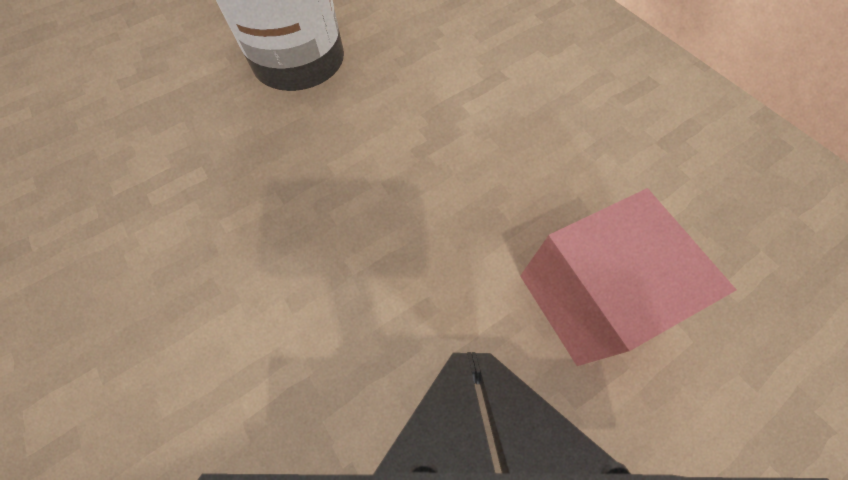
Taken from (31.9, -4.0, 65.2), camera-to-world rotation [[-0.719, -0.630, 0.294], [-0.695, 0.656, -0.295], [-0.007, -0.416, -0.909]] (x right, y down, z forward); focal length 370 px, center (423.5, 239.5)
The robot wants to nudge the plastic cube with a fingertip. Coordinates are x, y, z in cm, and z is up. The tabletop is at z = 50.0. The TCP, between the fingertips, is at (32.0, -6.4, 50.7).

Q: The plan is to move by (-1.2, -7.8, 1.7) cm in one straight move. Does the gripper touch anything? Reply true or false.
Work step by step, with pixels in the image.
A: Path of the gripper's tip: (470, 357) to (631, 222)
Height above the table: 0.7 cm to 2.5 cm
After 2.8 cm, a finger hits the plastic cube at (621, 338).
Answer: true
